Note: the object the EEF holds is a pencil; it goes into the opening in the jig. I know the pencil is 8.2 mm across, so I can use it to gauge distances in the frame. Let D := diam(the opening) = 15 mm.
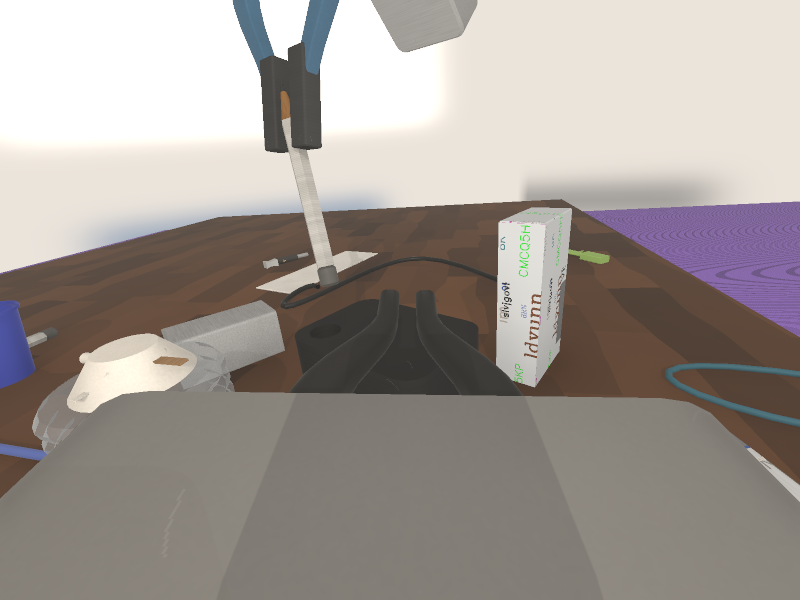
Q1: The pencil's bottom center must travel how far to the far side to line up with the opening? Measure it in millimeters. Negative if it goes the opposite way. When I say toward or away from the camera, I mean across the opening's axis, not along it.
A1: 6
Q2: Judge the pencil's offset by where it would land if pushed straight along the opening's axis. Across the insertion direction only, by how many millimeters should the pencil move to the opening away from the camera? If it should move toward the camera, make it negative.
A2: +6 mm
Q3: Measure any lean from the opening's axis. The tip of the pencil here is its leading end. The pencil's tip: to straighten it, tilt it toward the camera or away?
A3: Away, by 17°.
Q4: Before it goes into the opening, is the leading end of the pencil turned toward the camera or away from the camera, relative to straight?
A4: toward
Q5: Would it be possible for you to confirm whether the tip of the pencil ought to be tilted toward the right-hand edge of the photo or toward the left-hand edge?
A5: It ought to be tilted toward the left-hand edge.
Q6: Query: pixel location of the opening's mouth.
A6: x=325, y=330
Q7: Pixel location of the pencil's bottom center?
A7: x=330, y=285
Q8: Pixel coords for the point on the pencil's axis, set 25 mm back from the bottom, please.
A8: x=316, y=229
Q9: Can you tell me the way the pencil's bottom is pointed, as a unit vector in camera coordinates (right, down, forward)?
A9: [0.22, 0.97, 0.10]
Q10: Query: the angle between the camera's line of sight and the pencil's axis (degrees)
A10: 88
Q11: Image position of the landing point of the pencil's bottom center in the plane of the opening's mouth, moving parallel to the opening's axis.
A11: x=338, y=333
